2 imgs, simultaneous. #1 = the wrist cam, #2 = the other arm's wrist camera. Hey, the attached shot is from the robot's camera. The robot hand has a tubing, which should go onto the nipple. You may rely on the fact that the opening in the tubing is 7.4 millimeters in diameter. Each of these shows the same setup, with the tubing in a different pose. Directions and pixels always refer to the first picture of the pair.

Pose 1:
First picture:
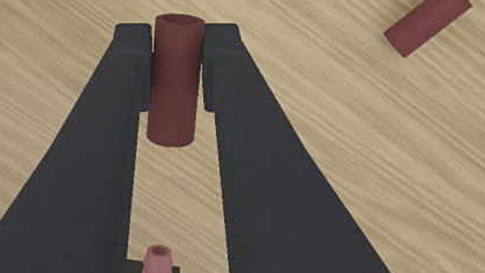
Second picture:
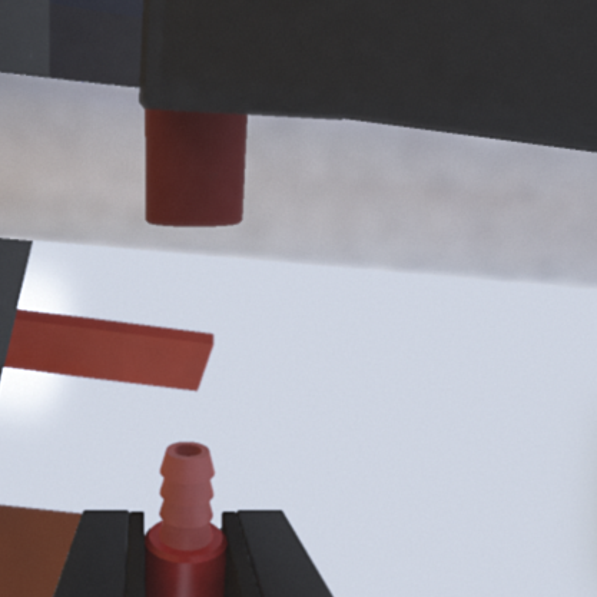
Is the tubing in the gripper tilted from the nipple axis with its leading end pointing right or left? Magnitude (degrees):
0°
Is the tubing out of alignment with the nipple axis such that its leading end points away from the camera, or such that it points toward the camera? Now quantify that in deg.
0°
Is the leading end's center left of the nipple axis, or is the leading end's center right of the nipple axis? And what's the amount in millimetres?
0.2 mm right
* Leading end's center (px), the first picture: x=170, y=138
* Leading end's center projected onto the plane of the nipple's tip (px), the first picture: x=159, y=251
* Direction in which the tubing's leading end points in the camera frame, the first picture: [-0.08, 0.98, 0.20]

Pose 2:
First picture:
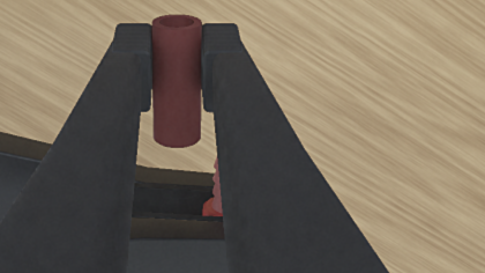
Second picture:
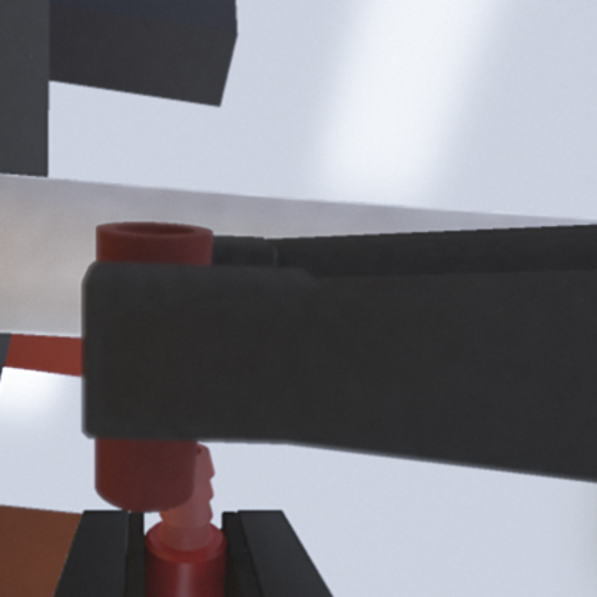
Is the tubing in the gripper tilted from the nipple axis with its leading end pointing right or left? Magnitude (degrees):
2° right
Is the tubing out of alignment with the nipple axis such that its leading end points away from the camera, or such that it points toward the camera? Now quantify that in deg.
2° away
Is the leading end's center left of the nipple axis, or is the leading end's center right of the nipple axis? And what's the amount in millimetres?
11.7 mm left
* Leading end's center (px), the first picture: x=177, y=137
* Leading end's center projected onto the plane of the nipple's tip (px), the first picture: x=176, y=141
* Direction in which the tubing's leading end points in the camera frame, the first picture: [0.01, 0.97, 0.26]

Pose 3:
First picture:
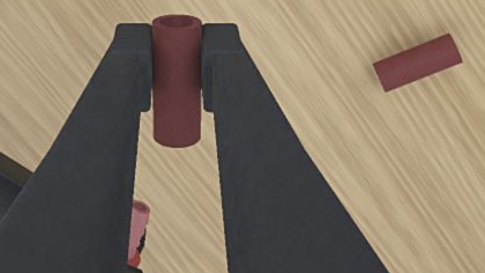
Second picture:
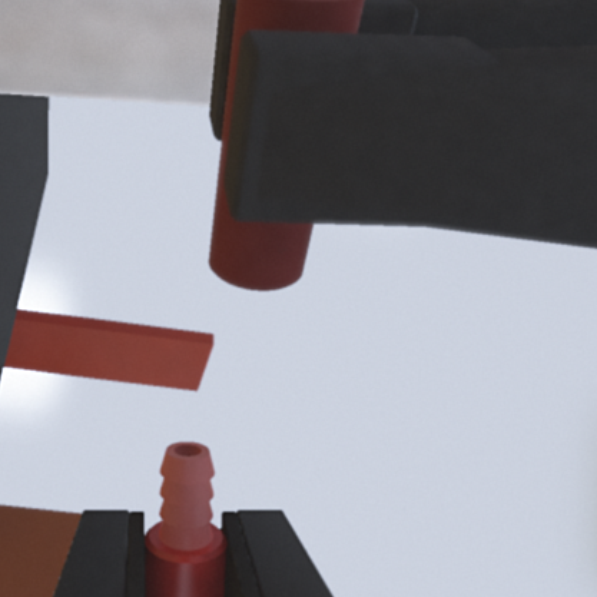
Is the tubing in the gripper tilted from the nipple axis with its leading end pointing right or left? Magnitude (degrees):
21° right
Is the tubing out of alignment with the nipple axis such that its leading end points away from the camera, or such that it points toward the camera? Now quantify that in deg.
6° away
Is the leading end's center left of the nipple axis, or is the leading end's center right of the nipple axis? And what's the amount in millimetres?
1.7 mm right
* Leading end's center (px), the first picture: x=177, y=137
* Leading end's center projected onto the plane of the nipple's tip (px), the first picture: x=140, y=223
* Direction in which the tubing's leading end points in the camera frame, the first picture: [0.01, 0.97, 0.26]

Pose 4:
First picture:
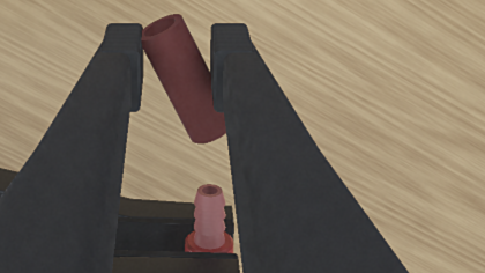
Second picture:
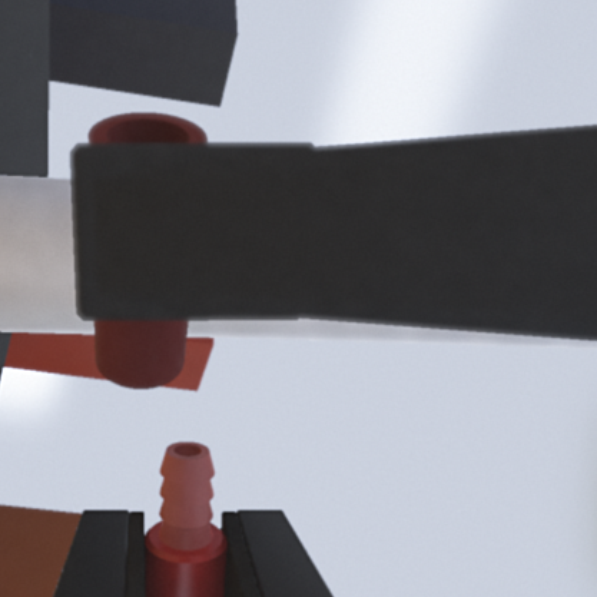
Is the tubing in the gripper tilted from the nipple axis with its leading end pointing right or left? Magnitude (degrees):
25° right
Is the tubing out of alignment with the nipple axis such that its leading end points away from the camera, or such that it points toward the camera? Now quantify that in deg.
3° away
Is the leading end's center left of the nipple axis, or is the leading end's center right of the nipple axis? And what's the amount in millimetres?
0.5 mm right
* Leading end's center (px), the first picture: x=212, y=129
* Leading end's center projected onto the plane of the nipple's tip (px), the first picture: x=212, y=176
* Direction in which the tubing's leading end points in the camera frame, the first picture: [0.44, 0.86, 0.26]

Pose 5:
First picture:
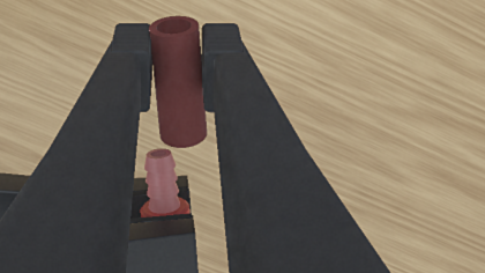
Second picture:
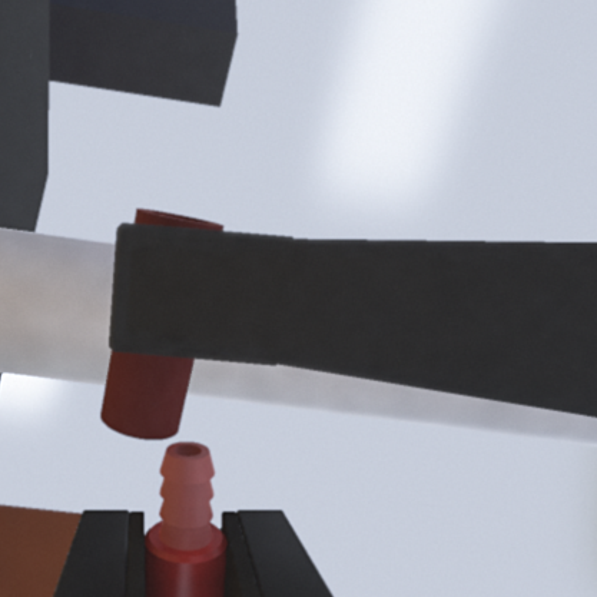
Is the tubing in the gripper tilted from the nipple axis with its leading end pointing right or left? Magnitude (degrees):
1° left
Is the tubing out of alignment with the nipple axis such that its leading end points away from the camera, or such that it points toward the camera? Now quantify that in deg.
11° away
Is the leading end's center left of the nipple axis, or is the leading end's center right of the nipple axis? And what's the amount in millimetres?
5.9 mm right
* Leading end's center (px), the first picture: x=183, y=135
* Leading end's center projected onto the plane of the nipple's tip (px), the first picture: x=184, y=140
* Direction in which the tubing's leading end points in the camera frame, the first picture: [0.09, 0.93, 0.36]

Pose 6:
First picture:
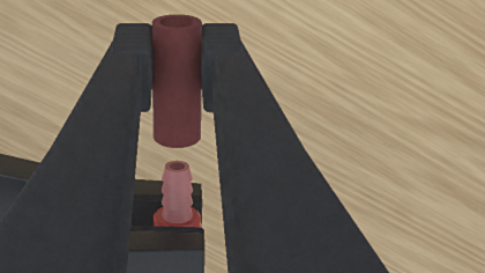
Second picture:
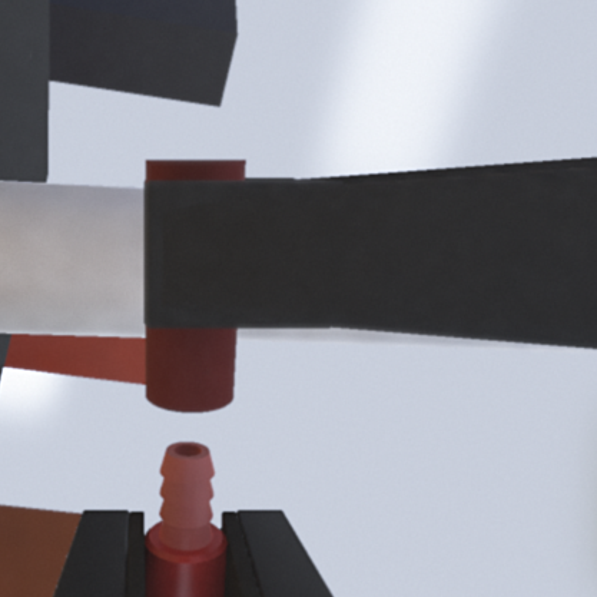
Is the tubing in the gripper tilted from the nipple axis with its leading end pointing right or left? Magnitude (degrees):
0°
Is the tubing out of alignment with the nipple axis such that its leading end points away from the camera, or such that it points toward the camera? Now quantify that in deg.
0°
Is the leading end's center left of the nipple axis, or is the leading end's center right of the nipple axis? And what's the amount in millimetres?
0.0 mm
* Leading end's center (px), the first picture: x=177, y=137
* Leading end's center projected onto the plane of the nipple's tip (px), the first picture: x=177, y=166
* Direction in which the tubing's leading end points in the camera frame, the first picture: [0.01, 0.97, 0.26]
